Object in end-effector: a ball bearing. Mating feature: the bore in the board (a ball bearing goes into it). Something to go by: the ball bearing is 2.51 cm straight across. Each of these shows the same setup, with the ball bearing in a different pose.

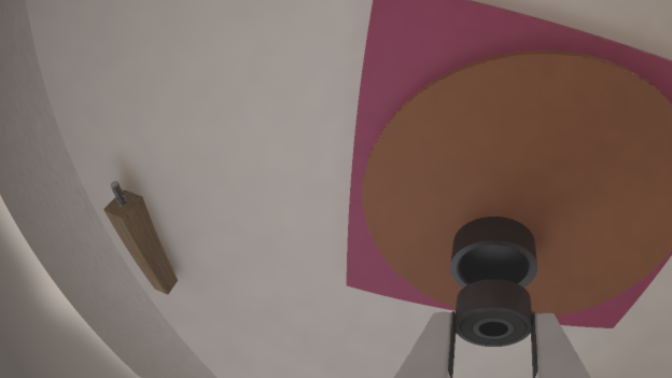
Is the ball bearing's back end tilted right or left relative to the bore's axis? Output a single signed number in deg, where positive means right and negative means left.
0
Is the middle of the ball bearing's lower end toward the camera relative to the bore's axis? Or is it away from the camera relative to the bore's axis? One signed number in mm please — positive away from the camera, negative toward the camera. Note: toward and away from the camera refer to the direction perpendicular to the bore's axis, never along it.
0
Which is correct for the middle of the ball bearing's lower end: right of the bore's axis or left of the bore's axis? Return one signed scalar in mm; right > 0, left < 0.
0
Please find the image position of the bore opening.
(493, 270)

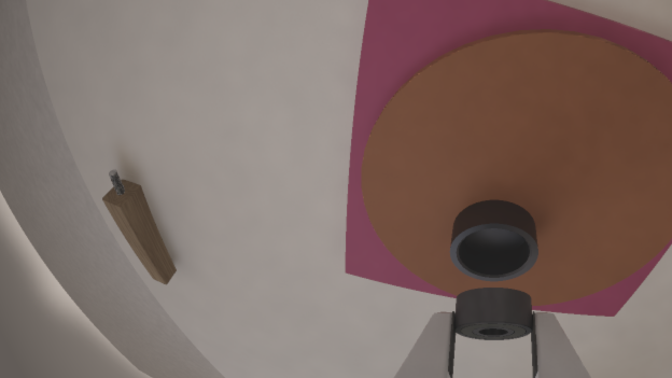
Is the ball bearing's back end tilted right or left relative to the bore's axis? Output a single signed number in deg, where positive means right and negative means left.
0
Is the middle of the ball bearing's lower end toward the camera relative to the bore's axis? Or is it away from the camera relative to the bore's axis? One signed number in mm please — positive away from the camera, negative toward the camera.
+4
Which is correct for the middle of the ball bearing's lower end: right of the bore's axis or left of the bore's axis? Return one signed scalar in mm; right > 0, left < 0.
0
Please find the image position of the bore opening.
(494, 254)

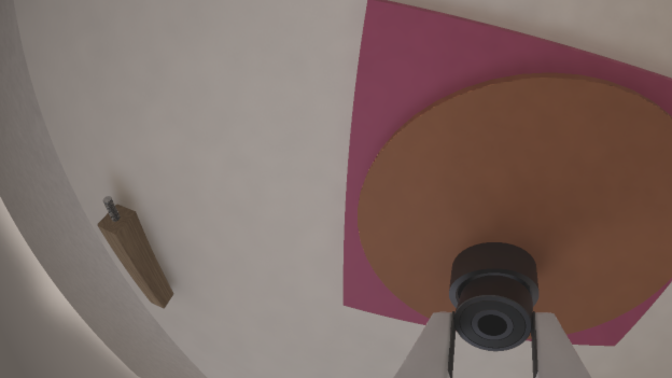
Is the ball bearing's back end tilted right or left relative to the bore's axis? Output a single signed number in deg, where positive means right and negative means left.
-6
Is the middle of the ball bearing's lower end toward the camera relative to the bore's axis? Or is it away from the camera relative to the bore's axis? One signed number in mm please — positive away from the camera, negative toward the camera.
-2
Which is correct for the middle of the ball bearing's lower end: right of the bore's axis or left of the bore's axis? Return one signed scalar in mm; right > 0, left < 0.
+1
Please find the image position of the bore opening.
(494, 296)

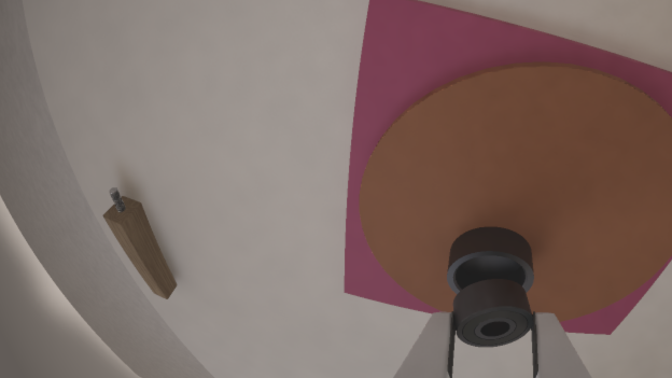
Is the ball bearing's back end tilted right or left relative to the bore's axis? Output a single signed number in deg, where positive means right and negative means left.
+9
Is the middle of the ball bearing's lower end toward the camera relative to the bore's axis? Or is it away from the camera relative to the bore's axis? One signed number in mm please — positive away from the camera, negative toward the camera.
-3
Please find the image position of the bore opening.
(490, 280)

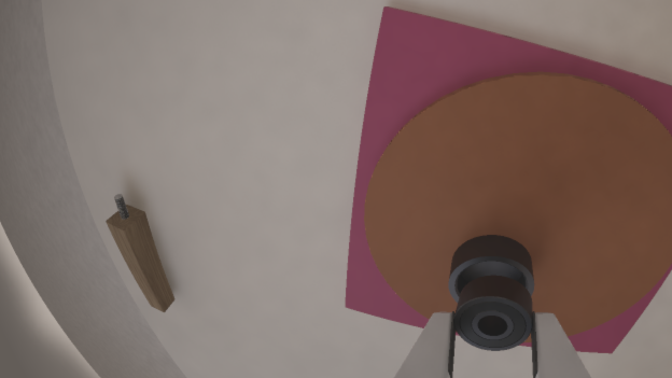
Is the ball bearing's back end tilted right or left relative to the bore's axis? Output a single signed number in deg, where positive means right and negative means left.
-5
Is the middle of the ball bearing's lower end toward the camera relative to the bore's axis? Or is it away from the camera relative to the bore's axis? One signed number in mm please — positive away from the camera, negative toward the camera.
-4
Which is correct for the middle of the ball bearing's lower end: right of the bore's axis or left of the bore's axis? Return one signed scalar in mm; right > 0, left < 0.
+2
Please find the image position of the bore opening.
(491, 287)

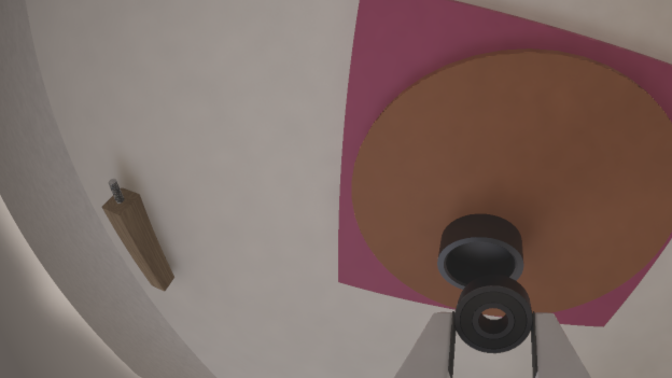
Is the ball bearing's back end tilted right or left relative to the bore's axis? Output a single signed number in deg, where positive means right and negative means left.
-2
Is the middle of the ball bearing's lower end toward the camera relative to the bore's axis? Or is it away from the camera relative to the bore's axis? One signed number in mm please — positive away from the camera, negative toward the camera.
+3
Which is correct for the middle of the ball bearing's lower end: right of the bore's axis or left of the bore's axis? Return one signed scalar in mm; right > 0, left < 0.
+5
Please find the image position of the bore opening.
(480, 267)
